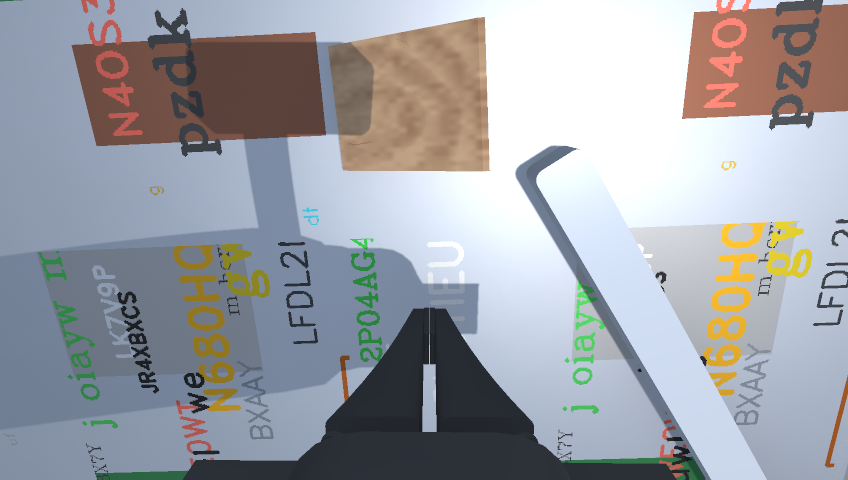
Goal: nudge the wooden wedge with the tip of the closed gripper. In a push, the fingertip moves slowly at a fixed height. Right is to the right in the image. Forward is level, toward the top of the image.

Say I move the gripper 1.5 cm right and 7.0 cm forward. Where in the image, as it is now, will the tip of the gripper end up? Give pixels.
[474, 130]

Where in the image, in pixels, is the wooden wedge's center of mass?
[425, 103]

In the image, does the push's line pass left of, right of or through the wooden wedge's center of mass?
Right of it

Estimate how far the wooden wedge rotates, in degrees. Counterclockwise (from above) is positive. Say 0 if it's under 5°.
20
